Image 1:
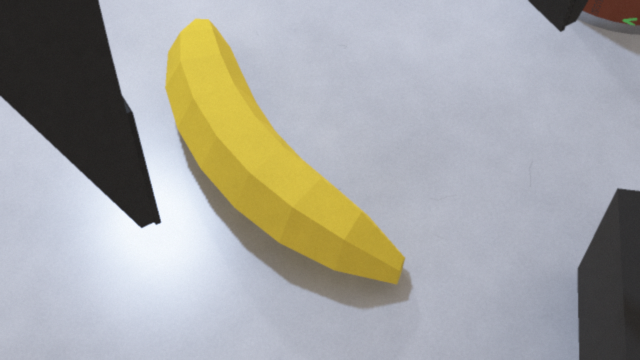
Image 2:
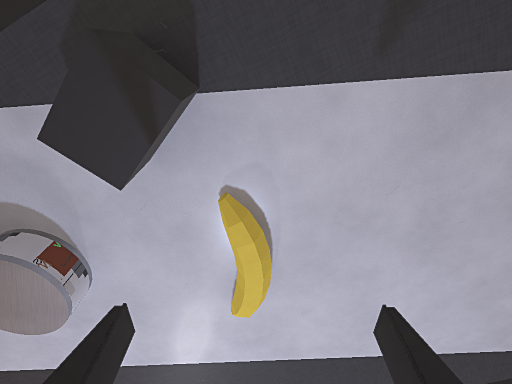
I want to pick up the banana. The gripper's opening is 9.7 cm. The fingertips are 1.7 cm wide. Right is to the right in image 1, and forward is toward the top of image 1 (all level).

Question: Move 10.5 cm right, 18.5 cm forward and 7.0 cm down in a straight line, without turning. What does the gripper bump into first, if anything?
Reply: Nothing
